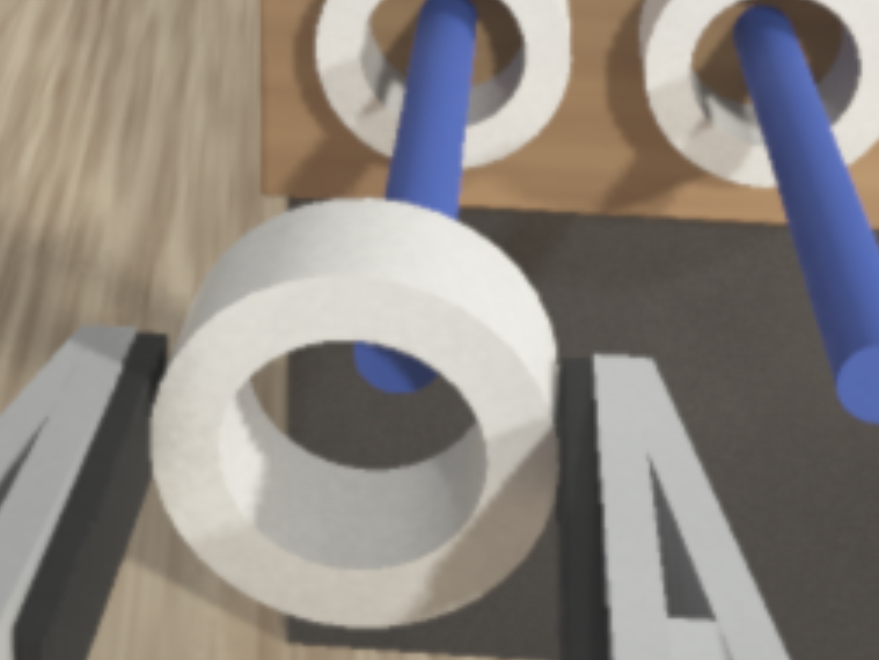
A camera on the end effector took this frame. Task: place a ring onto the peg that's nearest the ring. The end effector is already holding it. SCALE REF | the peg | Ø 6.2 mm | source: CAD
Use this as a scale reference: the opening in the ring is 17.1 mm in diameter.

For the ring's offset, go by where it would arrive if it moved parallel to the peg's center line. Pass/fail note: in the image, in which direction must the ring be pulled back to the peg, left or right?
Right
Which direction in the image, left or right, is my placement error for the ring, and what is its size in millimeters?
Left, 1.9 mm
